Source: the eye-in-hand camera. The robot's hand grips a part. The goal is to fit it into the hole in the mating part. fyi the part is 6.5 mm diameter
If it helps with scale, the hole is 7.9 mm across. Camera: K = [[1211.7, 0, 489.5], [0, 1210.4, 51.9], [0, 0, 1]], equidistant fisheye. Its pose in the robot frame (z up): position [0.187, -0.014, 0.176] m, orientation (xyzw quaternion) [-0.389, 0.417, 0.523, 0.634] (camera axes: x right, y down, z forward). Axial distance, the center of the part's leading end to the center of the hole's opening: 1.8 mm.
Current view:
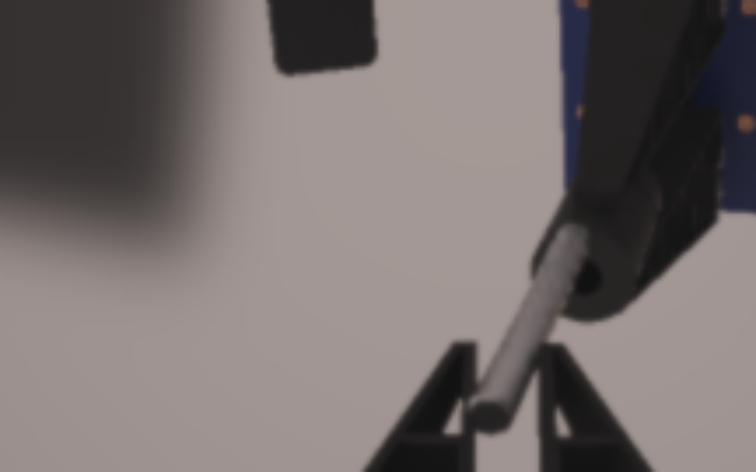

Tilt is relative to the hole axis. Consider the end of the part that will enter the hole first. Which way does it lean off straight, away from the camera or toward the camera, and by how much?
Away from the camera, 8°

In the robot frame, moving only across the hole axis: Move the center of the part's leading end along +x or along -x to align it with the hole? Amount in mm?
-x, 8.0 mm

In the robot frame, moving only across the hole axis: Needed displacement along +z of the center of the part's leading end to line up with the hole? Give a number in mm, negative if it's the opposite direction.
-0.9

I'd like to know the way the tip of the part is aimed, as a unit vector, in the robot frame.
[0.32, 0.94, 0.14]

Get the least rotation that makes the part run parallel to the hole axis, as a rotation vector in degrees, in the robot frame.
[-2, 2, -8]

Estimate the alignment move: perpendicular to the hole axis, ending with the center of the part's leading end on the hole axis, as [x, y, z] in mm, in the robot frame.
[-8.0, 4.1, -0.9]

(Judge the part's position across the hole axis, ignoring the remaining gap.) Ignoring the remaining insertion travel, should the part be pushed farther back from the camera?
Yes.

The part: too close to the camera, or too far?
Too close

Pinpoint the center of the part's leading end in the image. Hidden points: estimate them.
(574, 238)

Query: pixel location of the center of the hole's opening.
(582, 277)

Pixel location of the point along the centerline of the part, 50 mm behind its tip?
(521, 348)

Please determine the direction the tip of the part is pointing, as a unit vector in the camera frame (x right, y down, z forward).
[0.22, -0.18, 0.96]

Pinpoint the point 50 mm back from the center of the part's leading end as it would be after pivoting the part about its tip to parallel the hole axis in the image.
(506, 387)

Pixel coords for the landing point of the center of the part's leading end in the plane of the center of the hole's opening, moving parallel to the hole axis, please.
(576, 234)
